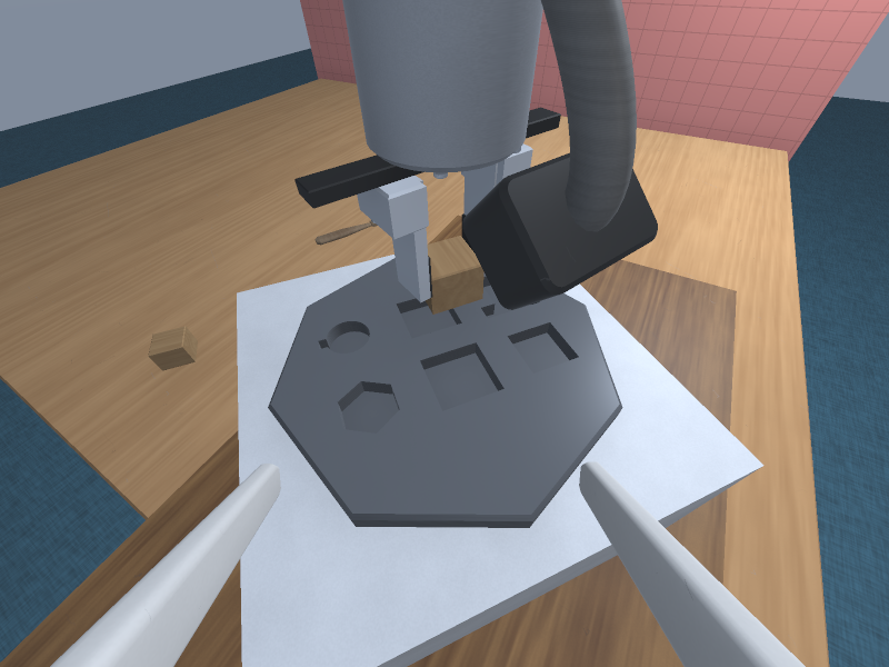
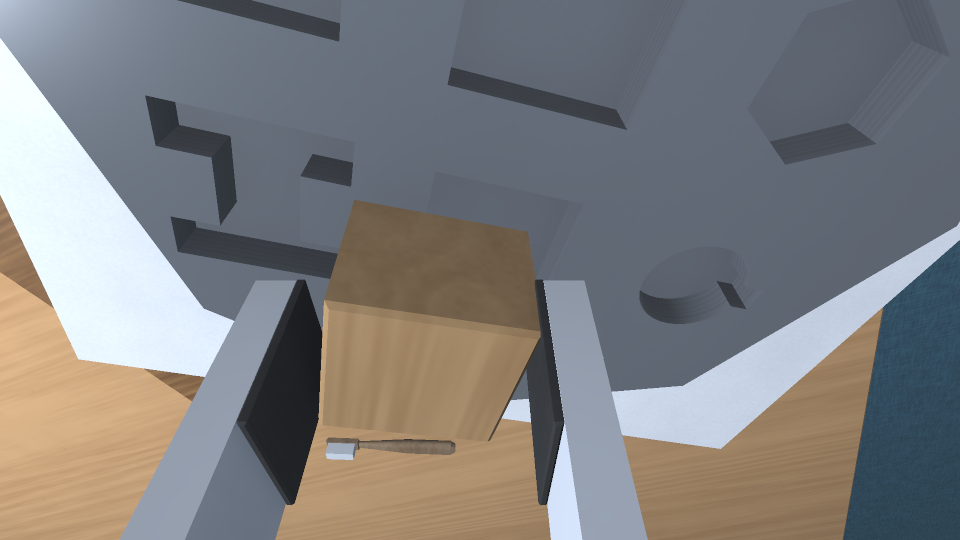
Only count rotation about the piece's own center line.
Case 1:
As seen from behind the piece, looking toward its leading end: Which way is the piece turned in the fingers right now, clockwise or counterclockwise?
Clockwise

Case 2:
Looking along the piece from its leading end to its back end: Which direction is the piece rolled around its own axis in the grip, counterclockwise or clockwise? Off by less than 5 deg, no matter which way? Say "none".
Counterclockwise

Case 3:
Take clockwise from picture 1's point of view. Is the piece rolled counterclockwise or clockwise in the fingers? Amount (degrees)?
Clockwise, 14 deg
